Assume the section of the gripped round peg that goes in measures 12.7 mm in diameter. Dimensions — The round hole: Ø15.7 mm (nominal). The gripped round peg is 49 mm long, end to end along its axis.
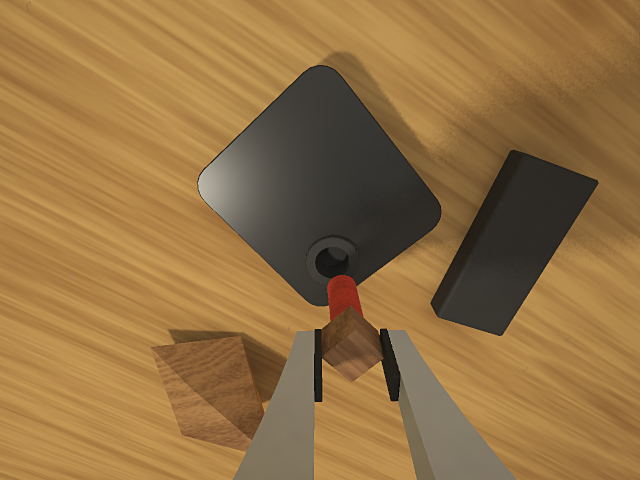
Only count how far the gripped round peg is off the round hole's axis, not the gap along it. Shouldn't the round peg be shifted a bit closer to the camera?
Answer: Yes
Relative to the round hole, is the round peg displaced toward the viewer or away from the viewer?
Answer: Away from the viewer
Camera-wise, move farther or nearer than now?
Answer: Nearer
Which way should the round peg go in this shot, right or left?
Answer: It should go left.
